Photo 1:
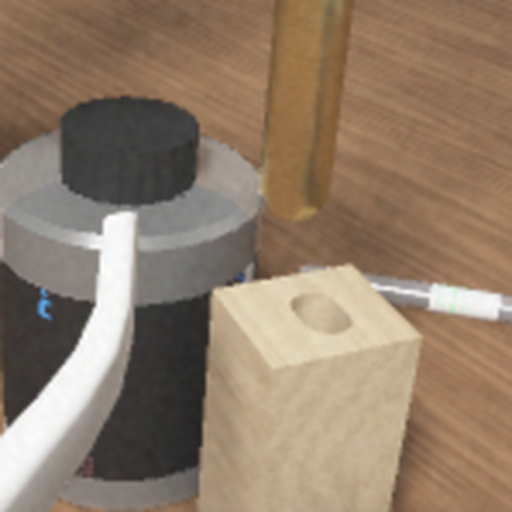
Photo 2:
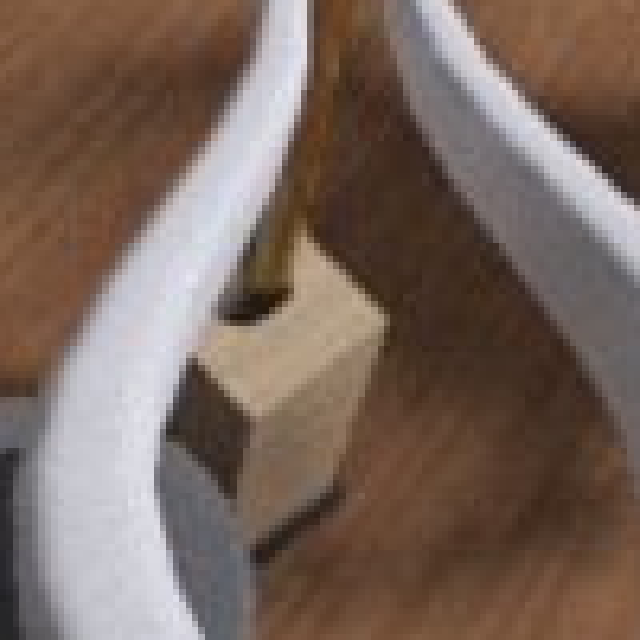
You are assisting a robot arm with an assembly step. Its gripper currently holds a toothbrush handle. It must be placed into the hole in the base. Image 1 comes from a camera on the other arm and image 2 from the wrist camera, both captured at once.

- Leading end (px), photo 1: (291, 212)
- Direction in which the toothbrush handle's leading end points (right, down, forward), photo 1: [-0.05, 0.85, 0.52]
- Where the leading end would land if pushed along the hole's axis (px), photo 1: (281, 303)
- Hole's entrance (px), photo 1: (320, 313)
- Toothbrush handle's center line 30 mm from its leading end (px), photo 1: (308, 51)
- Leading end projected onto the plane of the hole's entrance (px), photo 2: (249, 337)
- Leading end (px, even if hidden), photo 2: (264, 265)
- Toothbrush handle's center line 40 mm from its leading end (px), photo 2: (299, 76)
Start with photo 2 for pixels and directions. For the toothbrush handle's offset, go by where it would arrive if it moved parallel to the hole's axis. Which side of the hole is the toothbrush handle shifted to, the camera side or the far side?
The camera side, 7.5 mm.
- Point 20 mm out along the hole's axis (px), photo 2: (267, 216)
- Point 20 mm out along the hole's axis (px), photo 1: (332, 219)
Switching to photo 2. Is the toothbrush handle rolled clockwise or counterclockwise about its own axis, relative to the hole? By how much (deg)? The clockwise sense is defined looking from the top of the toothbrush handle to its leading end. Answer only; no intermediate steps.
Counterclockwise, 40 degrees
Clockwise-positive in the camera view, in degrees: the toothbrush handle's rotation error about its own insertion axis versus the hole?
-40°
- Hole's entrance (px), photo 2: (252, 292)
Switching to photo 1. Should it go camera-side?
Yes.
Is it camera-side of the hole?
No.
